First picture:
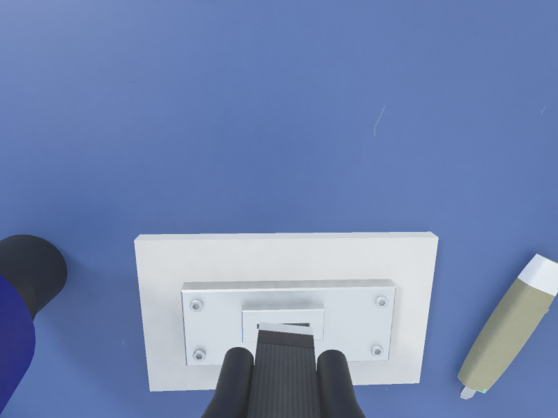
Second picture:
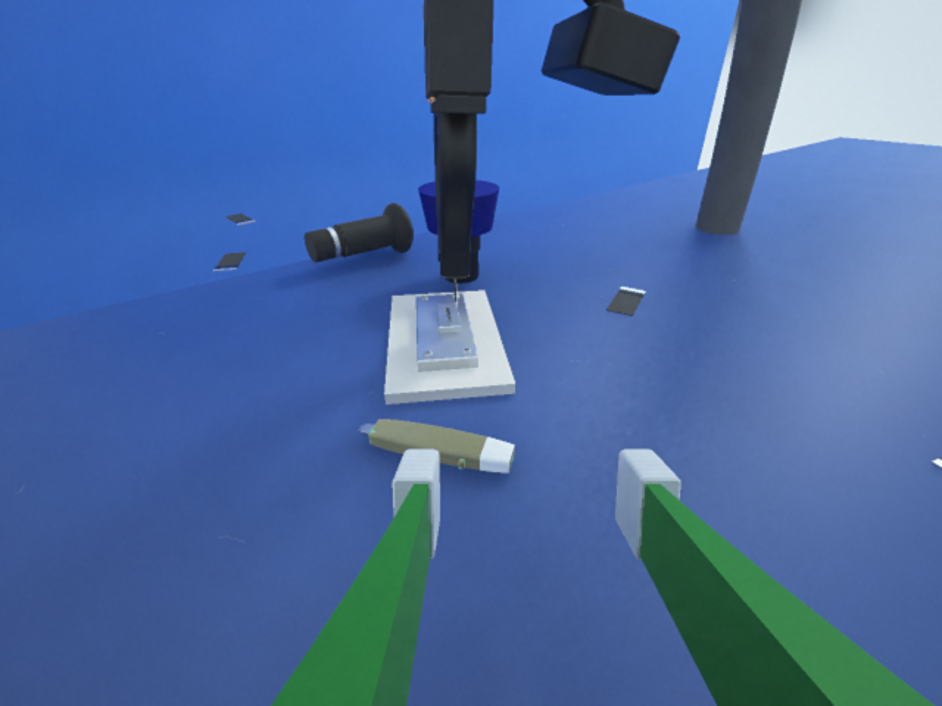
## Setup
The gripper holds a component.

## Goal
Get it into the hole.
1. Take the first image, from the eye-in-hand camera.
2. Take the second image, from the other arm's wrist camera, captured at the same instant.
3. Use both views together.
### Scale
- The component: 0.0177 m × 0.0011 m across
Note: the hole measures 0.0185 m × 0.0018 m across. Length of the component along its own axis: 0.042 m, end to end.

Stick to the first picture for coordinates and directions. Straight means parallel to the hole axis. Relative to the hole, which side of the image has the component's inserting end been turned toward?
Right
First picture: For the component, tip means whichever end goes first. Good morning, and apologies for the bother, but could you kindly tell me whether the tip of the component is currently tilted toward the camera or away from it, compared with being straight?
Toward
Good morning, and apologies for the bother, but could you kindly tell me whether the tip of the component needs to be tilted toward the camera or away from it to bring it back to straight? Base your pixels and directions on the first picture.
Away
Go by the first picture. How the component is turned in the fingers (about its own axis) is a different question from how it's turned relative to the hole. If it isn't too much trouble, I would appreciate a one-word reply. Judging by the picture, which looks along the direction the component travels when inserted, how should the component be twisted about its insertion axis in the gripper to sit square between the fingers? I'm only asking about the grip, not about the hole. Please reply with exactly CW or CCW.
CCW
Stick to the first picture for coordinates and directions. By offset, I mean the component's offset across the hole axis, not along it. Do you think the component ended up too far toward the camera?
Yes
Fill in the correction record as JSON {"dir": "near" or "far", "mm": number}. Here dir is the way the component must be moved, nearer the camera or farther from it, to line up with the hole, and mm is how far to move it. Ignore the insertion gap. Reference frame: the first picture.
{"dir": "far", "mm": 5.3}
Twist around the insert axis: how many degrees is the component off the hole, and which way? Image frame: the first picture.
5.1°, clockwise
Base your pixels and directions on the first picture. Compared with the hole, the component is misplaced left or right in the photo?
Right
